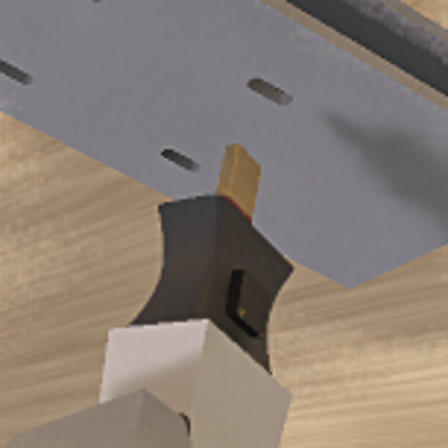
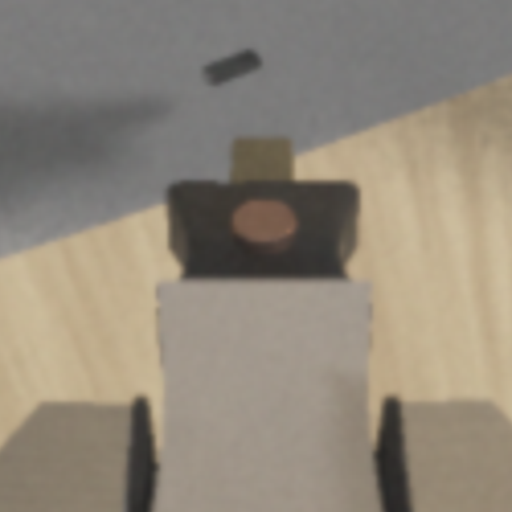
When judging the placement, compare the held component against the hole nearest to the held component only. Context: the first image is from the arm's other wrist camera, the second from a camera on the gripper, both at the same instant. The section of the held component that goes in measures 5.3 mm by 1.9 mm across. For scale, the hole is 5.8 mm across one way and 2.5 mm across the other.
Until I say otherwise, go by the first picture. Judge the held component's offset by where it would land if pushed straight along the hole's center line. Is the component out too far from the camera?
No
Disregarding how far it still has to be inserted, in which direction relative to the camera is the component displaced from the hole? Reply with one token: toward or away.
toward
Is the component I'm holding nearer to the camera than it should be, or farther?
It's nearer than it should be.
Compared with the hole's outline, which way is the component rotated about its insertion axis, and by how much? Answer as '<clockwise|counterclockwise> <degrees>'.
clockwise 24.7
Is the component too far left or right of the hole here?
left
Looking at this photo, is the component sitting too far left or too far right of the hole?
It's sitting too far left.
